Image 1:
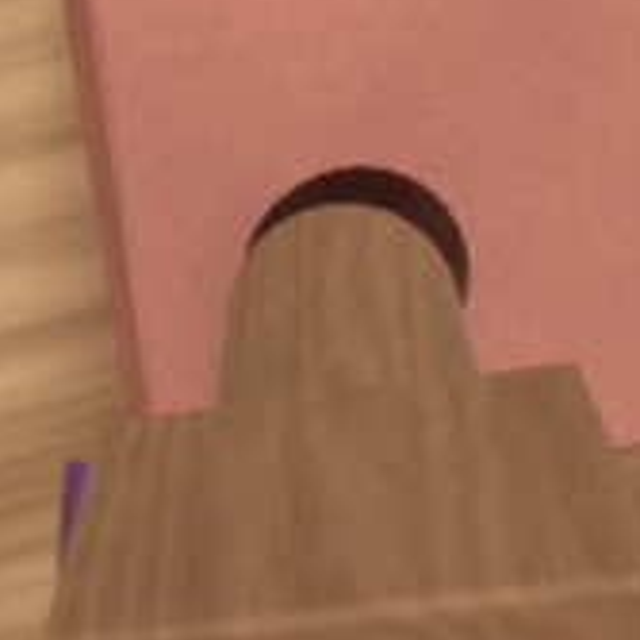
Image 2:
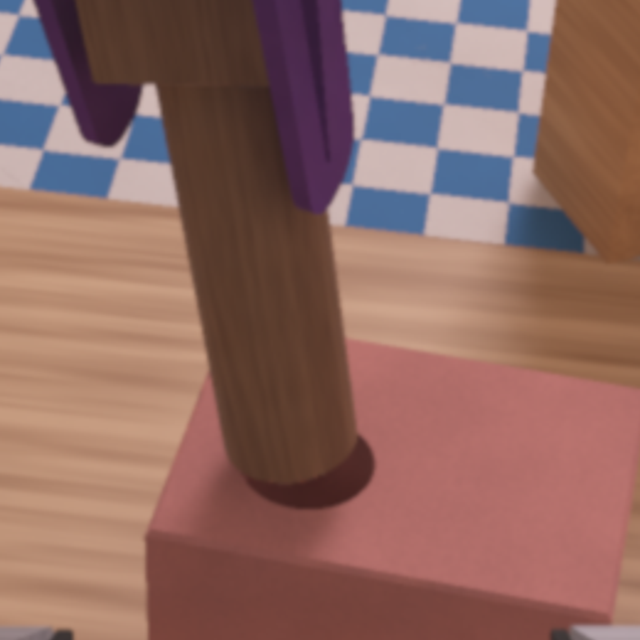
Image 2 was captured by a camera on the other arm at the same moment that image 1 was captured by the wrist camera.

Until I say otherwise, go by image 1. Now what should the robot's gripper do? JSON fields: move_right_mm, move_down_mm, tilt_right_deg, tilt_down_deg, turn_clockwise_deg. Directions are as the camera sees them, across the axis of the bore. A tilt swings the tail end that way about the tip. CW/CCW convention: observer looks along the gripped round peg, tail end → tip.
{"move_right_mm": 1.6, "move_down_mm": -1.7, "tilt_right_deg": 9, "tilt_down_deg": 0, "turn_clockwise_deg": 0}
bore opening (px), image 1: [354, 282]
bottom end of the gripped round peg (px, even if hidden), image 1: [341, 312]
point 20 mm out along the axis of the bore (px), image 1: [405, 344]
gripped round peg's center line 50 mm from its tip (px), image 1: [356, 521]
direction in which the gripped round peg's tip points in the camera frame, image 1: [0.10, -0.35, 0.93]
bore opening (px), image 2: [307, 461]
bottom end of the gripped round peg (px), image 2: [292, 448]
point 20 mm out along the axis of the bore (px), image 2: [312, 351]
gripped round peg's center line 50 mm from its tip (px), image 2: [242, 135]
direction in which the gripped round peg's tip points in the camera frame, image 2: [0.10, 0.72, 0.69]
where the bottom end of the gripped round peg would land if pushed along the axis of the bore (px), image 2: [291, 466]
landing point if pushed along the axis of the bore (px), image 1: [334, 302]

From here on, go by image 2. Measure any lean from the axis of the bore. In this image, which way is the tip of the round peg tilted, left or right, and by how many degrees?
Right, 9 degrees

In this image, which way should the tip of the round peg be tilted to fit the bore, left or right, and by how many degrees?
Left, 9 degrees

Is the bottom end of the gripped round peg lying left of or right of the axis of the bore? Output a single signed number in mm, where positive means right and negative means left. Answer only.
-2.1

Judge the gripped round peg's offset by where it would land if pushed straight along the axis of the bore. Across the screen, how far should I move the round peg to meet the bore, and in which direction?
2.1 mm to the right
